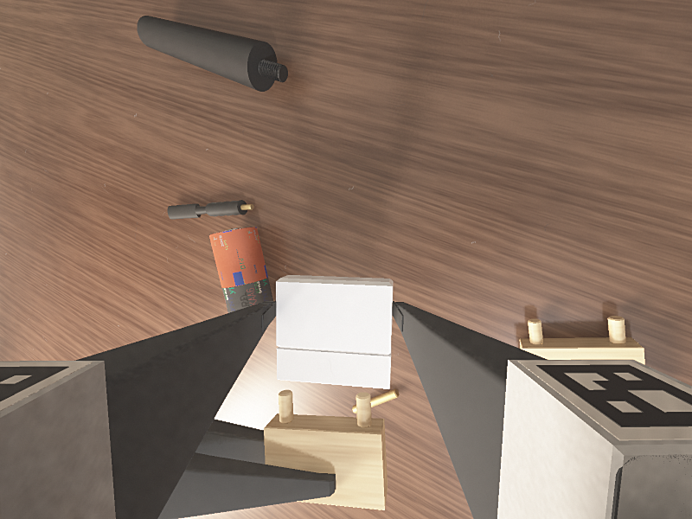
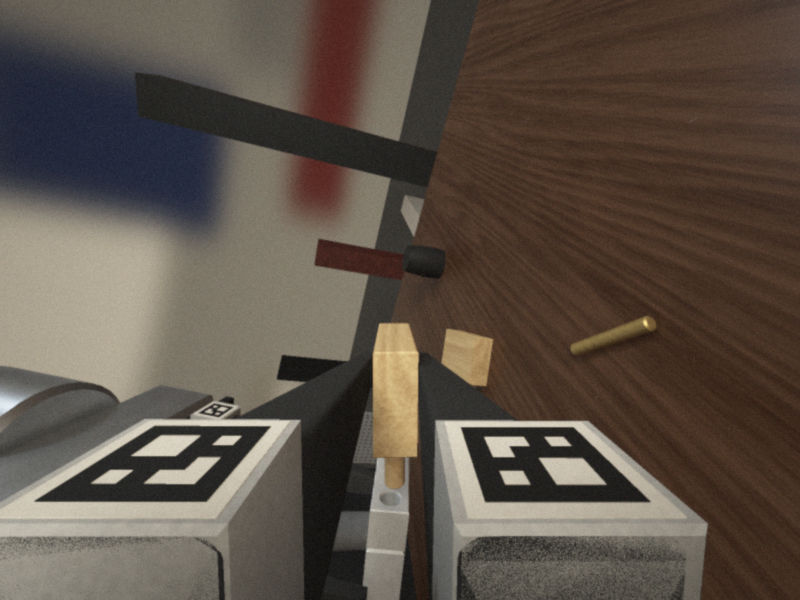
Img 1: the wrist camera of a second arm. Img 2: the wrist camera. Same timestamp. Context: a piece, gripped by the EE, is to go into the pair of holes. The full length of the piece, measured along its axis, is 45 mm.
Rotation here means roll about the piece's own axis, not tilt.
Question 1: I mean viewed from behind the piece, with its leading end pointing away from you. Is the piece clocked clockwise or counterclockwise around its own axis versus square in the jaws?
counterclockwise

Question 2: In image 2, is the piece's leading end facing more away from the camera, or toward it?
away
